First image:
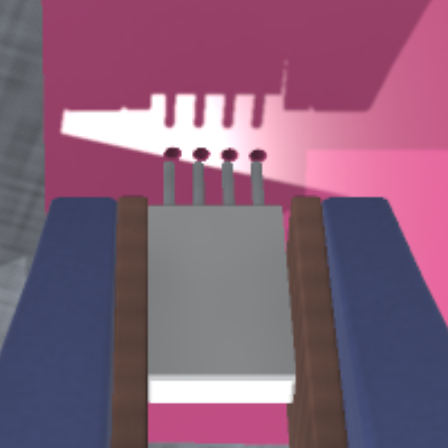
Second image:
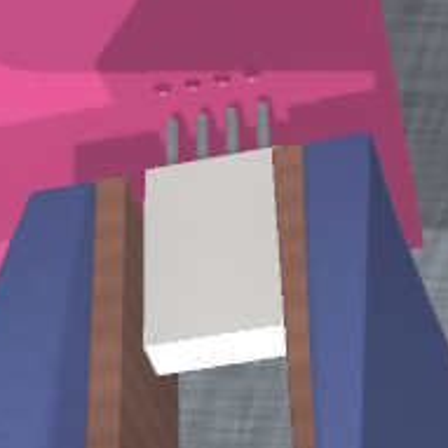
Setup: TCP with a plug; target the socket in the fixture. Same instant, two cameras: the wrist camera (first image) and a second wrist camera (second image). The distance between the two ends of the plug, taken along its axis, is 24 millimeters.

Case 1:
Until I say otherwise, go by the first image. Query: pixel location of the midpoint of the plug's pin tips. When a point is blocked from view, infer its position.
(212, 164)
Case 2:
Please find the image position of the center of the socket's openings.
(215, 154)
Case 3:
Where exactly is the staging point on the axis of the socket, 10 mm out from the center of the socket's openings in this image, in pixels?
(219, 233)
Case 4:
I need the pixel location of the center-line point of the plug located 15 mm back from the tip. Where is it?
(217, 301)
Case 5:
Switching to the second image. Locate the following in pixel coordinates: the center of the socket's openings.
(207, 82)
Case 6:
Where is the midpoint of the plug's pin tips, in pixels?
(216, 114)
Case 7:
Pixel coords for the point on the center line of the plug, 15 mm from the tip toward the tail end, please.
(221, 257)
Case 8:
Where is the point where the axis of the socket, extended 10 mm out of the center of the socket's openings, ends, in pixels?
(212, 179)
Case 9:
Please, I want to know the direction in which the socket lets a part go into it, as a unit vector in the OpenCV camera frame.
[-0.02, -0.75, 0.66]
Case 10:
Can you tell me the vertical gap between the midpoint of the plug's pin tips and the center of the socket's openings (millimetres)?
2.7 mm
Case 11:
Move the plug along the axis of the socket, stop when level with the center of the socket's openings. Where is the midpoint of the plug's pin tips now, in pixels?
(214, 89)
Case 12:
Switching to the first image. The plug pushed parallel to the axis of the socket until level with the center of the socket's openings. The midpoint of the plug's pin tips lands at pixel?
(211, 144)
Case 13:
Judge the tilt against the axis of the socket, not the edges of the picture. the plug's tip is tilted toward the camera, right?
yes
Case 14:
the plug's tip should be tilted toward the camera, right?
no
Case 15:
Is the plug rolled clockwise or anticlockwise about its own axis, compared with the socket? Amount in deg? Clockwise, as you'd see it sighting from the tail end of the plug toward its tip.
anticlockwise, 2°
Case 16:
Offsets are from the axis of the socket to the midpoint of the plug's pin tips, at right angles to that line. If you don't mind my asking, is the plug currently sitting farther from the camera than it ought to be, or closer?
closer
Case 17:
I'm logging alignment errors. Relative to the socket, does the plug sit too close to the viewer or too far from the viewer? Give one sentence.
It sits too close to the viewer.
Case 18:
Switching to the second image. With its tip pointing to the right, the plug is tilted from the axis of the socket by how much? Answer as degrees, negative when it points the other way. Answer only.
1
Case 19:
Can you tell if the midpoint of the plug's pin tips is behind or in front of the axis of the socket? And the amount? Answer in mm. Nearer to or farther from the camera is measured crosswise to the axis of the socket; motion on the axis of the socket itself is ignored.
behind, 1.1 mm
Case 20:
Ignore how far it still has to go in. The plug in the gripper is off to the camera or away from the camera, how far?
Away from the camera, 1.1 mm.
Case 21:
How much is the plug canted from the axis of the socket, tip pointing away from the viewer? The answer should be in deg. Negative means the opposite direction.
5
